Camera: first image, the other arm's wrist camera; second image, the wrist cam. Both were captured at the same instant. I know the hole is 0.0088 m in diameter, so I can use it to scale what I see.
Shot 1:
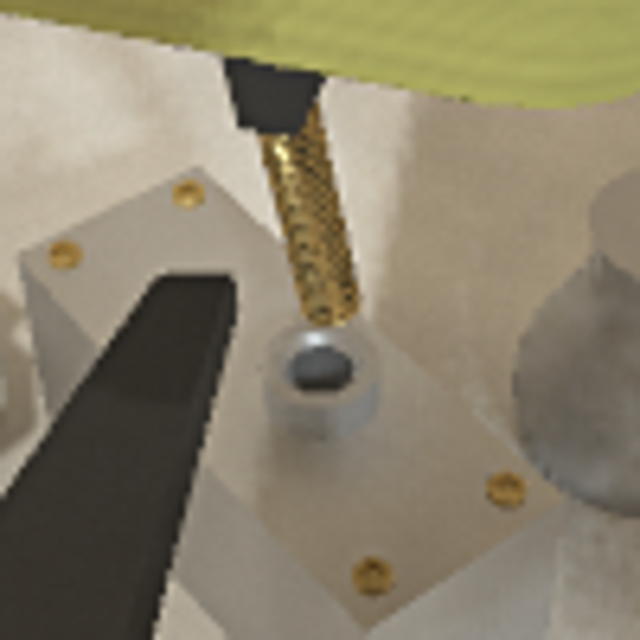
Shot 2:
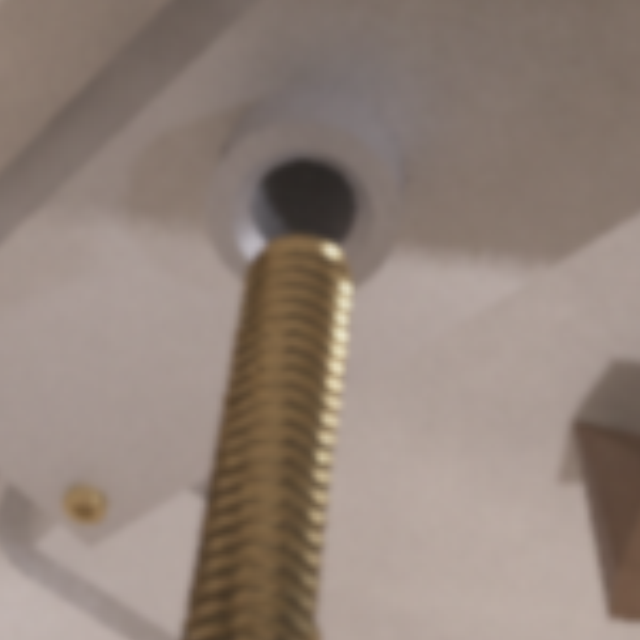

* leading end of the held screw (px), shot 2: (299, 276)
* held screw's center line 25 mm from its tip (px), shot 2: (260, 548)
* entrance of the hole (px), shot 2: (301, 218)
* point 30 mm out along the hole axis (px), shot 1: (316, 190)
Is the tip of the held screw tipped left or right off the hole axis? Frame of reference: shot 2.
left
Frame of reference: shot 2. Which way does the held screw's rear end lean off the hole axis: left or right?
right
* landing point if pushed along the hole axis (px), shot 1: (333, 369)
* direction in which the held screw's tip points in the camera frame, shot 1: [0.06, 0.73, 0.68]
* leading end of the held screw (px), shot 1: (332, 306)
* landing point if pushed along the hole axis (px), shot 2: (316, 198)
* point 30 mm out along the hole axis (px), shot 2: (245, 453)
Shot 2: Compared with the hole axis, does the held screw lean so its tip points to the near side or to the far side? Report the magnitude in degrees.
near side, 8°
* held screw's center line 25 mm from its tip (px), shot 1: (297, 158)
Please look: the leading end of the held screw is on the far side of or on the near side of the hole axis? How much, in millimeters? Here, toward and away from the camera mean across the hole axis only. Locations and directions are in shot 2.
near side, 1.9 mm
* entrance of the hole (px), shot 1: (320, 362)
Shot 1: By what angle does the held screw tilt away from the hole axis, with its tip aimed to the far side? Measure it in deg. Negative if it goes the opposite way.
1
